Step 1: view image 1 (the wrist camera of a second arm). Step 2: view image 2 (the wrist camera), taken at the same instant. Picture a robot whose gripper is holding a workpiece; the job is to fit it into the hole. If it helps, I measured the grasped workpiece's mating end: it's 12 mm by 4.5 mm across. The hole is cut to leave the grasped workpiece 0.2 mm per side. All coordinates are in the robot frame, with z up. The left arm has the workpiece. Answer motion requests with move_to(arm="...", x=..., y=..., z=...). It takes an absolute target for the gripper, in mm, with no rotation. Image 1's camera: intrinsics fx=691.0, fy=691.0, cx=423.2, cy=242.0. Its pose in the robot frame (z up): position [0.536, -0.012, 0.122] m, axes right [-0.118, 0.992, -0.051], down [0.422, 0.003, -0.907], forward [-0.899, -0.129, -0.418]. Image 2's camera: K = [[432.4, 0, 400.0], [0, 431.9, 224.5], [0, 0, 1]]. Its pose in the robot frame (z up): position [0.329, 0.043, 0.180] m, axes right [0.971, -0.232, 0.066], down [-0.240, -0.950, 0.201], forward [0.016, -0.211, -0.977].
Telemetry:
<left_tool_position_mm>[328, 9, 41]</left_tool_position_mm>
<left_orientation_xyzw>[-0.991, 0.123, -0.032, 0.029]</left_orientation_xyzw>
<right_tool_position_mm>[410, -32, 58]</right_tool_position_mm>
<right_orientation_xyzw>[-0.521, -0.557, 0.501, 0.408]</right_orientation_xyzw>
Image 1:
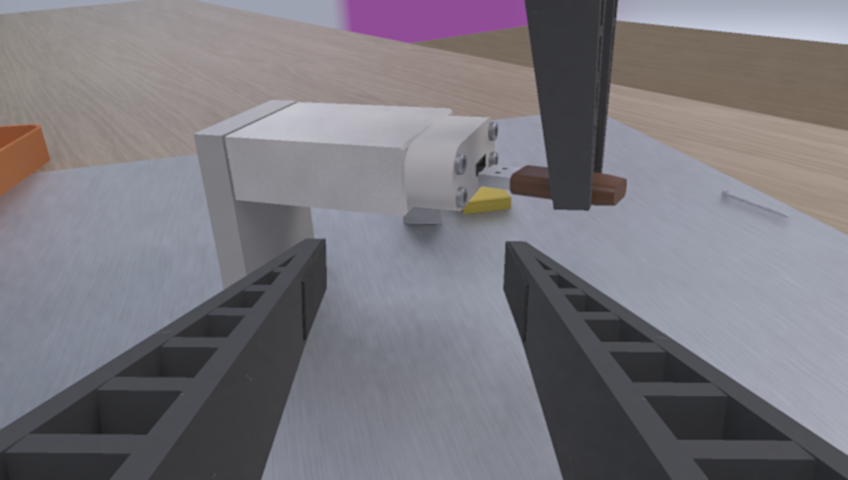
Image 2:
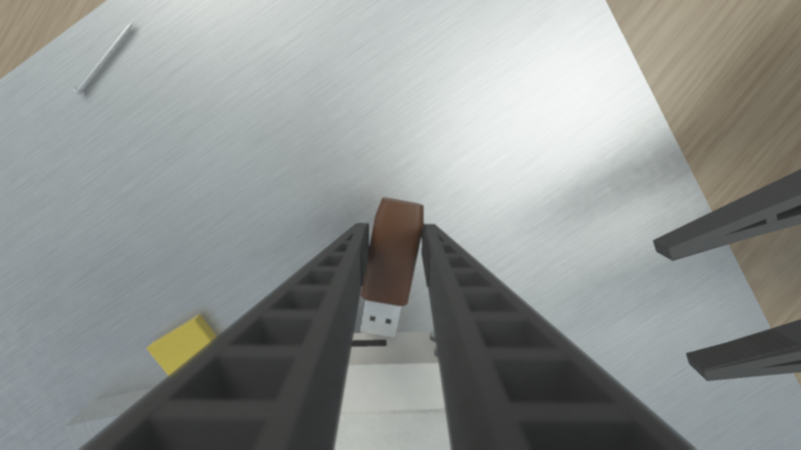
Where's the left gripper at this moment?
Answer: [328, 9, 41]

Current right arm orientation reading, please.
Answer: [-0.521, -0.557, 0.501, 0.408]

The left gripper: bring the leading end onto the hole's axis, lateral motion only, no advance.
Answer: move_to(arm="left", x=325, y=10, z=43)
